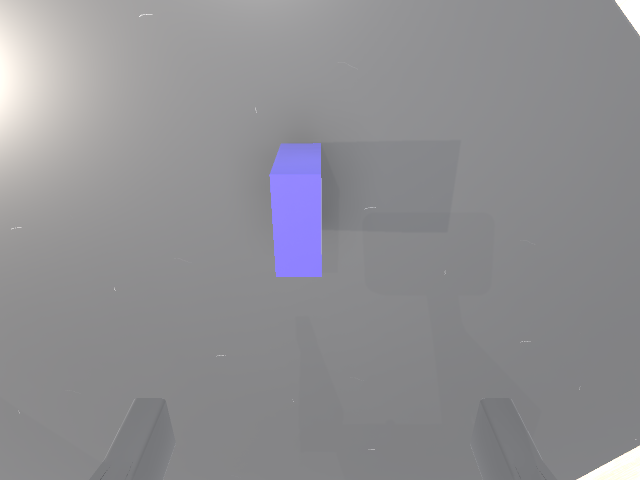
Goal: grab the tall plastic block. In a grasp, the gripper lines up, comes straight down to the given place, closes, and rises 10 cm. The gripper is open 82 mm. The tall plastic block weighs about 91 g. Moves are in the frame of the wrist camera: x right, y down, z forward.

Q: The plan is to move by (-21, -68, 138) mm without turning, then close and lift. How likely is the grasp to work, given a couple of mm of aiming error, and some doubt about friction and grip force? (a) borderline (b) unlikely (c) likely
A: c
